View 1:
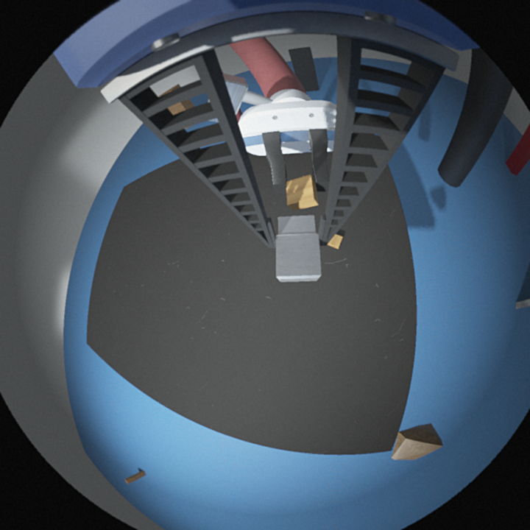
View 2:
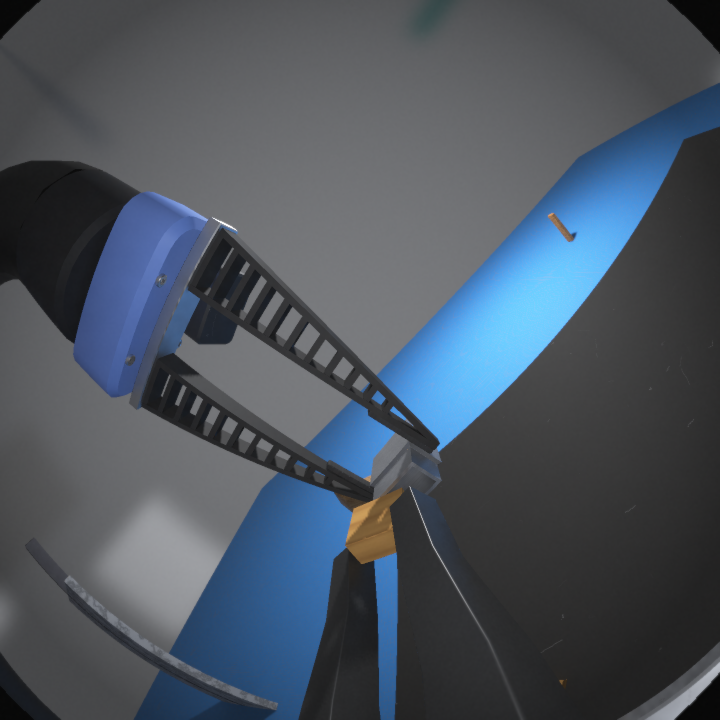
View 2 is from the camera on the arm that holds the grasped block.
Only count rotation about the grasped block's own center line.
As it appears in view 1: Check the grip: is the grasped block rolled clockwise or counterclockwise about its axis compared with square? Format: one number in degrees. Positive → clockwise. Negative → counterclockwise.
-23
